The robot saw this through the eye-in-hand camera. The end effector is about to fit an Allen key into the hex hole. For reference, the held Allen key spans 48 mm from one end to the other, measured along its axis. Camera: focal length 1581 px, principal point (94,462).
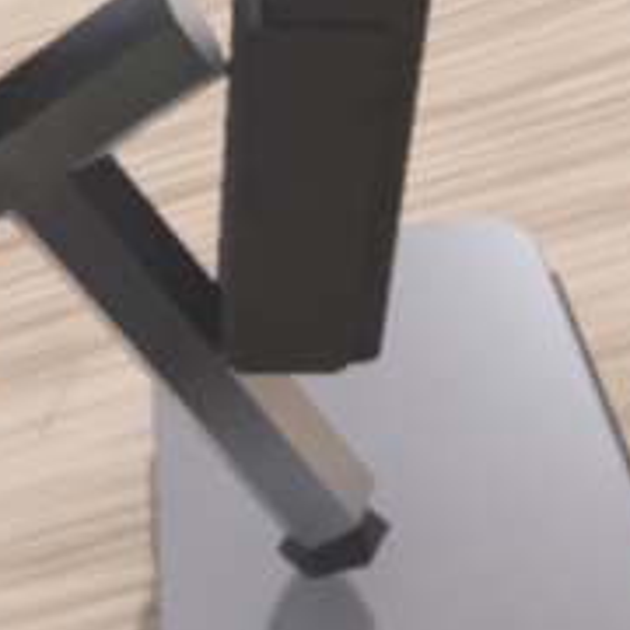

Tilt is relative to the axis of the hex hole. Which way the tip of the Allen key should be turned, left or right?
It should be turned to the left.
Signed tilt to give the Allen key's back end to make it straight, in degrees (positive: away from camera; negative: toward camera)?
-2°
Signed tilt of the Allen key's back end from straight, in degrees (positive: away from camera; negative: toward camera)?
+2°
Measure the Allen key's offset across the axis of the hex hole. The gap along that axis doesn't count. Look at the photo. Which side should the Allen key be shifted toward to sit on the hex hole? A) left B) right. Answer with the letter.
A
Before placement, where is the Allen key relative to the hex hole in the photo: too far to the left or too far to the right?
It's too far to the right.
